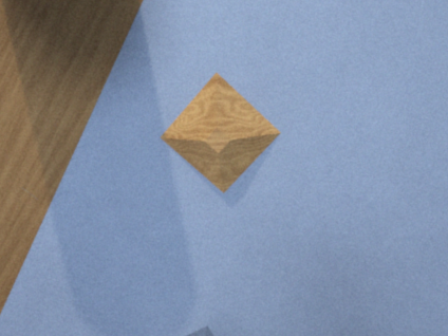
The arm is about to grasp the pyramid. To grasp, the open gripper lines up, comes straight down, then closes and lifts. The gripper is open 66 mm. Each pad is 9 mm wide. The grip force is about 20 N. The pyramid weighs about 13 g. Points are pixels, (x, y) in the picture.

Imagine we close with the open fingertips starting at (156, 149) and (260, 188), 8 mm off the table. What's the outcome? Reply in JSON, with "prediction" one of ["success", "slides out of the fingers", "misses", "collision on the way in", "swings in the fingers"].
{"prediction": "slides out of the fingers"}
